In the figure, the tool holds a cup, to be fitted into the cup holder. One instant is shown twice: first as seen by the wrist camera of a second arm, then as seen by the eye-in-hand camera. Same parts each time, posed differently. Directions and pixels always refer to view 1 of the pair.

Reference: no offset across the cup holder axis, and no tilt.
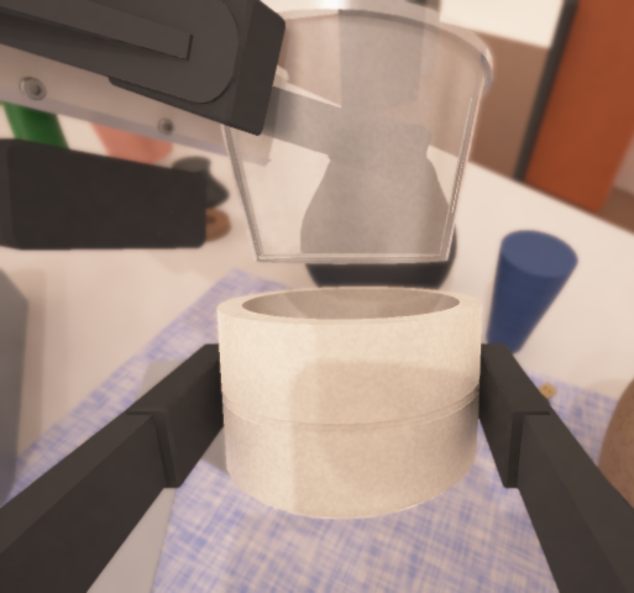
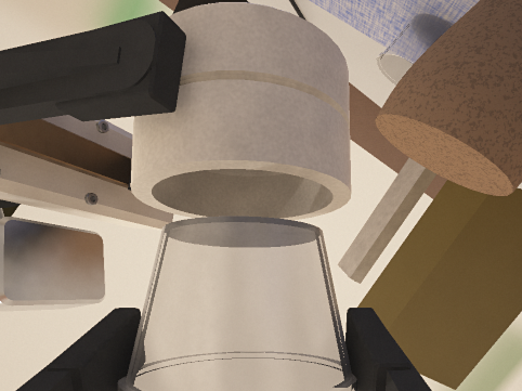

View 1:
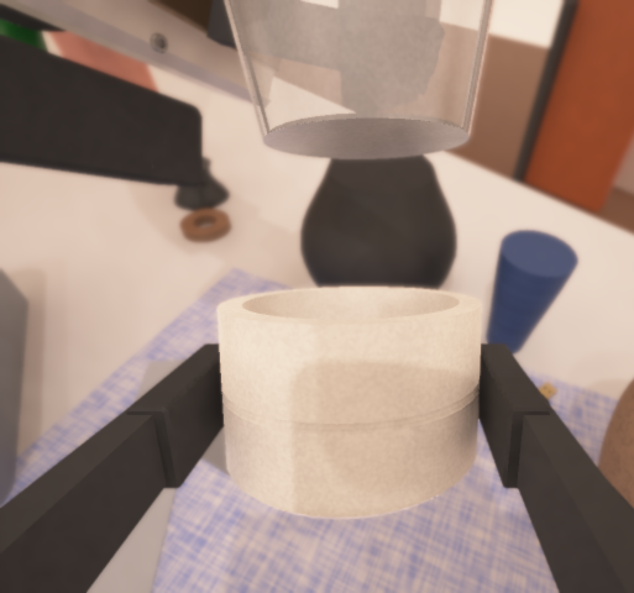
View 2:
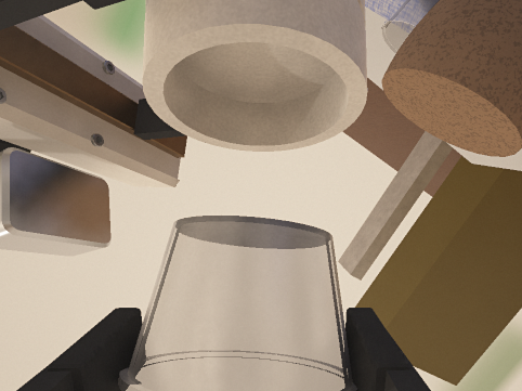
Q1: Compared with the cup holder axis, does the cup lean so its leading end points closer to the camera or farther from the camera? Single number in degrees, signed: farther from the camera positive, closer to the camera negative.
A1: 3
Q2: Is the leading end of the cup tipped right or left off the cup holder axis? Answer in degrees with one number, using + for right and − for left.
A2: 2
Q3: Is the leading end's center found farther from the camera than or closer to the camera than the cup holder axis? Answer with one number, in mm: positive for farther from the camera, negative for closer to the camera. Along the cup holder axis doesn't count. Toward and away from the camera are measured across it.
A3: -2.8
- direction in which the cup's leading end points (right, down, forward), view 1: [0.03, 0.98, 0.19]
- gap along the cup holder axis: 31.1 mm

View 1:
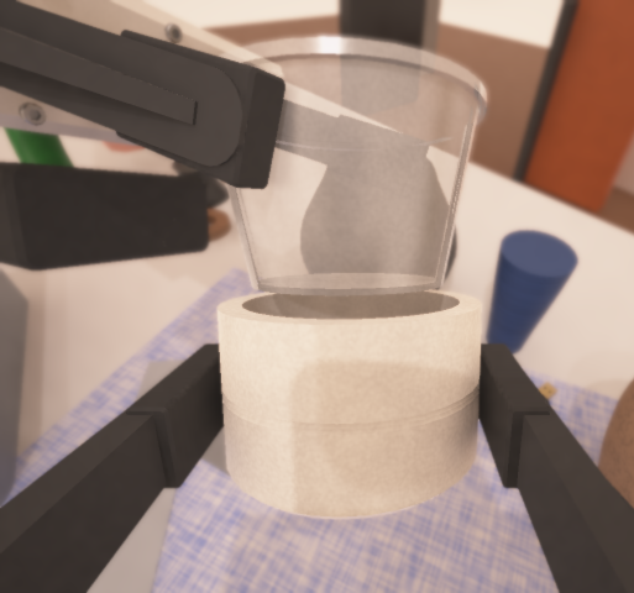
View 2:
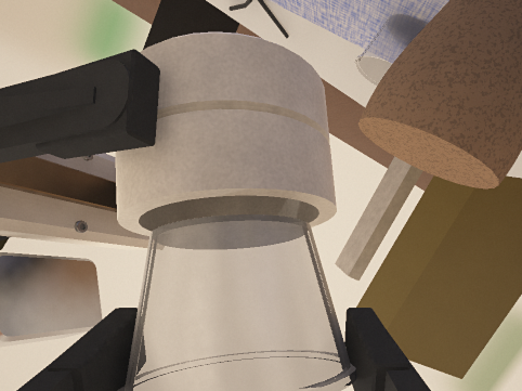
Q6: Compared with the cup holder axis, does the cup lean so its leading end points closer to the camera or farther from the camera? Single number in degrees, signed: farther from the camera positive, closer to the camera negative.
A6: 0
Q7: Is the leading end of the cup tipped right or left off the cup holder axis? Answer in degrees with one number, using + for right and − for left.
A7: 0
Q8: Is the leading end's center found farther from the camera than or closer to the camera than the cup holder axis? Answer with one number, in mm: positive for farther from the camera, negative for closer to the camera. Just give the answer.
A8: 0.6
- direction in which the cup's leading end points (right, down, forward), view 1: [0.00, 0.99, 0.13]
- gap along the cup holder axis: 3.3 mm

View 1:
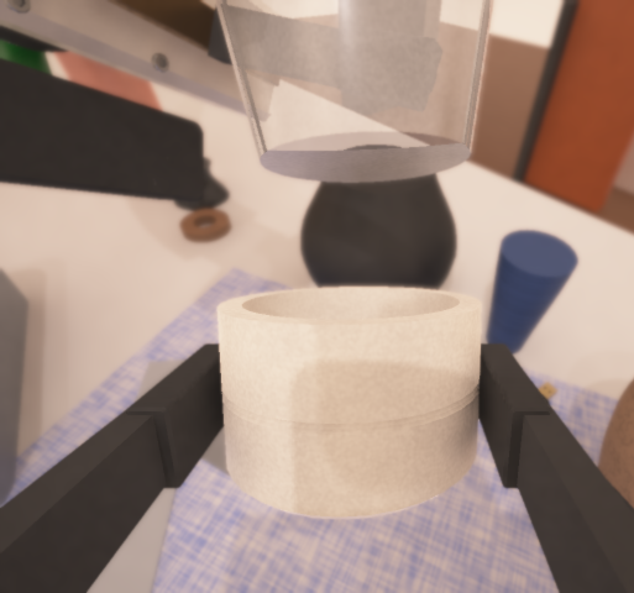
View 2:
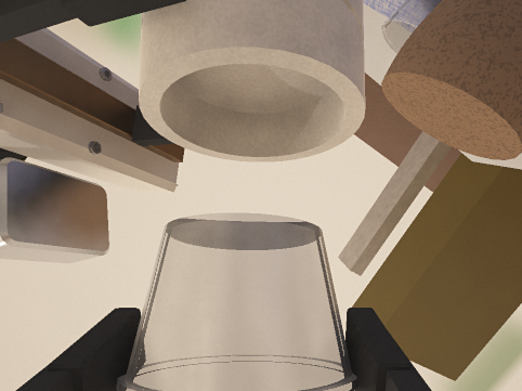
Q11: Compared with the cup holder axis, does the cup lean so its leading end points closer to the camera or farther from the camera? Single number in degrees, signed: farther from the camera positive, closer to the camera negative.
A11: -1
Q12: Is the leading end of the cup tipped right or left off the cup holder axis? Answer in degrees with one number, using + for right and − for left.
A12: 3
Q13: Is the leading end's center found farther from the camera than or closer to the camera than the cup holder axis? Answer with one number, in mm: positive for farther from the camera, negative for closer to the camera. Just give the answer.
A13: -4.8
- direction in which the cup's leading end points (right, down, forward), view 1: [0.05, 0.99, 0.11]
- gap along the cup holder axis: 27.0 mm

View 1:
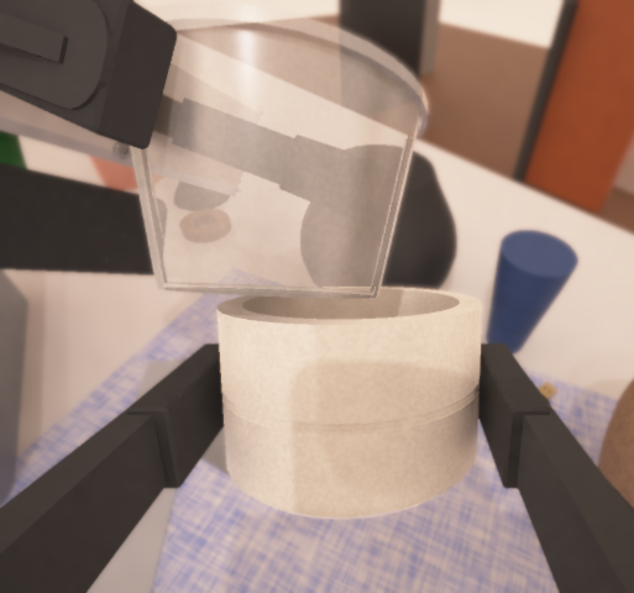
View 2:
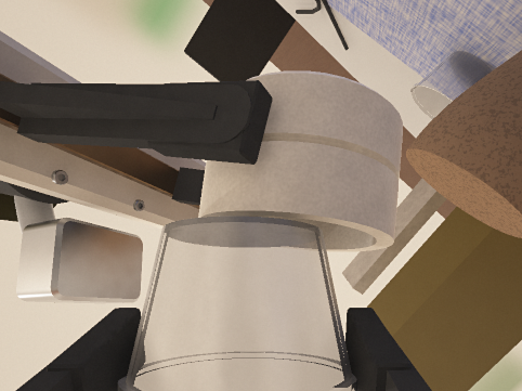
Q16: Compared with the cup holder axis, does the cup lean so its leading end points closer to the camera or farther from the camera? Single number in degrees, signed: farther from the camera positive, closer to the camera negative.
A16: -5
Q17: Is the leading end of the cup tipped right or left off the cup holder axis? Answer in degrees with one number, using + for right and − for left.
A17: -4
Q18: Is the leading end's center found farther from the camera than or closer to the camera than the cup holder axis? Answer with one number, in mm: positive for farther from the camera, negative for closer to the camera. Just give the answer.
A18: -4.7
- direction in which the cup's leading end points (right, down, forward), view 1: [-0.05, 1.00, 0.03]
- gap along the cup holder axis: 2.5 mm
